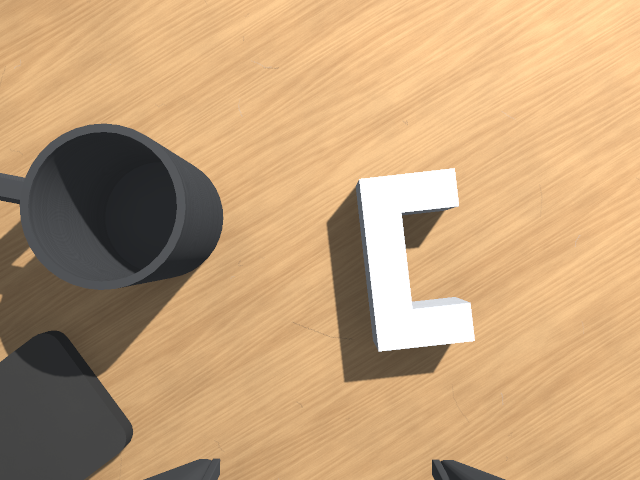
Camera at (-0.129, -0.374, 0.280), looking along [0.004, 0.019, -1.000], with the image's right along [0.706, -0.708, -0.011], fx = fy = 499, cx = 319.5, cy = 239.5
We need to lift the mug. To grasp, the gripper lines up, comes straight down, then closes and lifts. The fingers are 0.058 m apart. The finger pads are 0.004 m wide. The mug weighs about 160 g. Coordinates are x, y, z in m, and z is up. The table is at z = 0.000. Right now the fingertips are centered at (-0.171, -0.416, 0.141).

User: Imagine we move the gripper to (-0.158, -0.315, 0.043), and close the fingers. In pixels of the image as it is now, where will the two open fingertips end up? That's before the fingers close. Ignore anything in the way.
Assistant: (132, 203) and (254, 203)

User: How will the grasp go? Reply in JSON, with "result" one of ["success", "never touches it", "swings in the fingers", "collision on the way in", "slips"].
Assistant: {"result": "success"}

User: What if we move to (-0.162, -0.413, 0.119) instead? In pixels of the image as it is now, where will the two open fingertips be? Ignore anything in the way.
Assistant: (250, 407) and (431, 408)

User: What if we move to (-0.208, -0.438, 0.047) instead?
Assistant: (240, 466) and (365, 466)

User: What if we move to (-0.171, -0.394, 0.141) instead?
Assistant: (163, 406) and (372, 407)
